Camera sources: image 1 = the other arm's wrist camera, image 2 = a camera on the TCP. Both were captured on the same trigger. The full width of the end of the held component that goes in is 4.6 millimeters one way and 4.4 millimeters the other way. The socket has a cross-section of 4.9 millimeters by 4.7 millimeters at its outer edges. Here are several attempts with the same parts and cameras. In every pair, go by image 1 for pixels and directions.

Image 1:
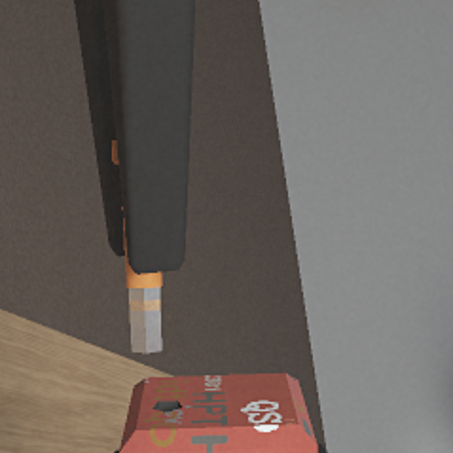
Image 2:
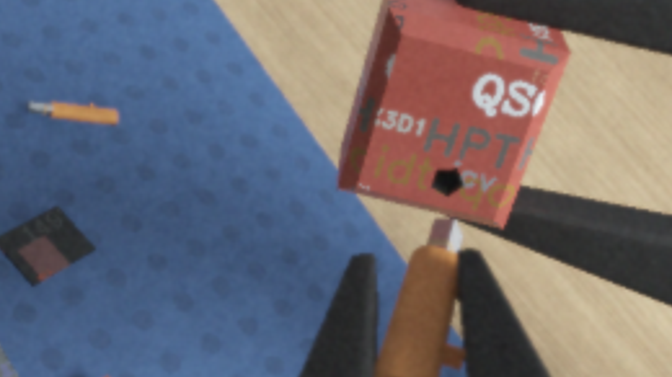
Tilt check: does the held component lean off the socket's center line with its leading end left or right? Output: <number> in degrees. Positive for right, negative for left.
-2
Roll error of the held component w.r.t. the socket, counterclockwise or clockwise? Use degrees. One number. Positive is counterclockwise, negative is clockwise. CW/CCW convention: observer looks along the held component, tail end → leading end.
+3
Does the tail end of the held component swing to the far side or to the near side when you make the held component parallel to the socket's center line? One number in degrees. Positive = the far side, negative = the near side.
-11

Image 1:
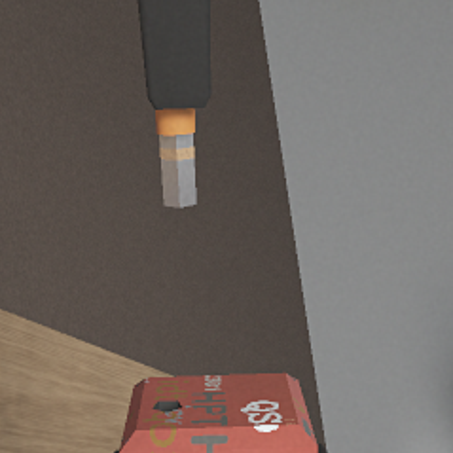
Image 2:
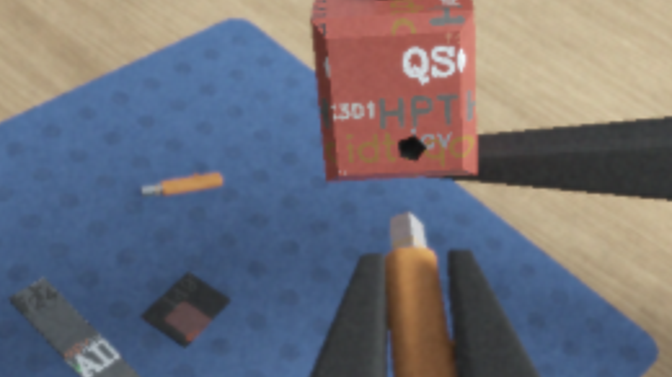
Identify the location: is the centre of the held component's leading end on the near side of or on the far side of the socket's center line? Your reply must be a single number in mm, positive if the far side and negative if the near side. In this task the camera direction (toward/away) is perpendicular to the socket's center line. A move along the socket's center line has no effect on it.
+1.3
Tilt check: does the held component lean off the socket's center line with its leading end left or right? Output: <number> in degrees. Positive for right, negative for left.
0
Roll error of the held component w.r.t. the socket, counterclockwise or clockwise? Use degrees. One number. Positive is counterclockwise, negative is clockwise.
0
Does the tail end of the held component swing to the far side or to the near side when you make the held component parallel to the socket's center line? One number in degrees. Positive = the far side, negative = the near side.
+3

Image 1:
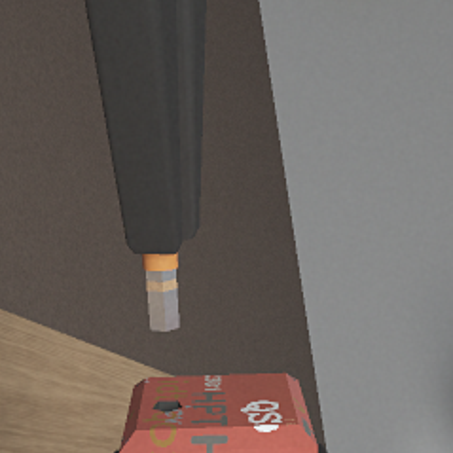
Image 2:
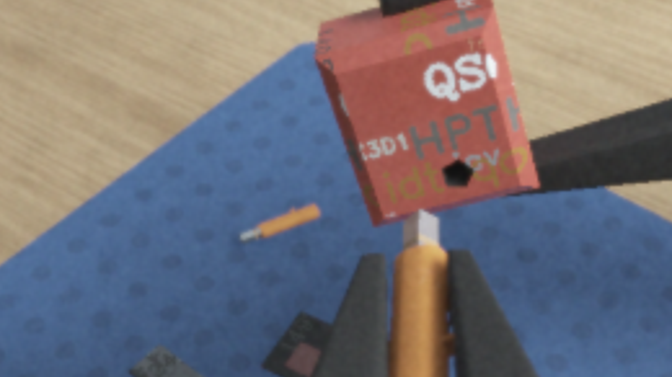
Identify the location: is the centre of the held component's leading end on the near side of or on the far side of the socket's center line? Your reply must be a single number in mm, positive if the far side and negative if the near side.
+5.6
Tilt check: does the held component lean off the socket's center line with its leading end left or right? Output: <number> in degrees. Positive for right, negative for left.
0
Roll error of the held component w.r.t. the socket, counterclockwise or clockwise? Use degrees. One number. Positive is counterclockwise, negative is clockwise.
+9
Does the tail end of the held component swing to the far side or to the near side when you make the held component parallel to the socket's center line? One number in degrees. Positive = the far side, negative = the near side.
-2

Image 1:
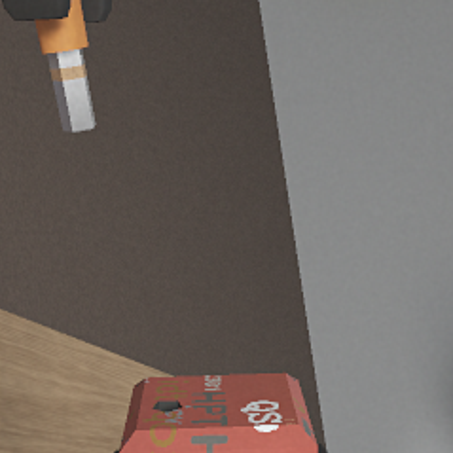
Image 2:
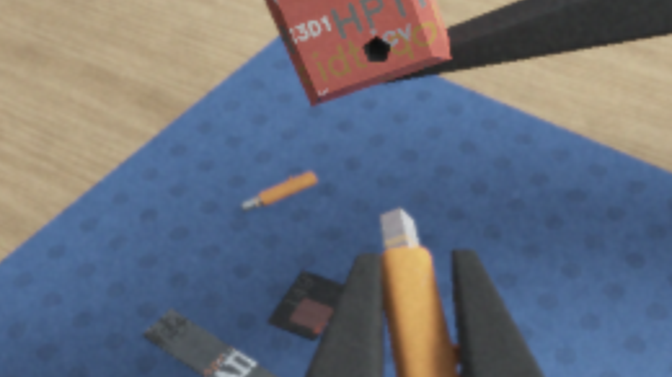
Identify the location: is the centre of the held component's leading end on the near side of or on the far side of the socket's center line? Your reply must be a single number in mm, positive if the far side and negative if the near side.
+1.7
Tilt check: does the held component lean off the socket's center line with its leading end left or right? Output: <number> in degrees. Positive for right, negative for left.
+5
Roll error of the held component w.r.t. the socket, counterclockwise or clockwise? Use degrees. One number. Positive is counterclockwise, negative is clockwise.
-17
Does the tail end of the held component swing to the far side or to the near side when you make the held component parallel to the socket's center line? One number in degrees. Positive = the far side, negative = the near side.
+4
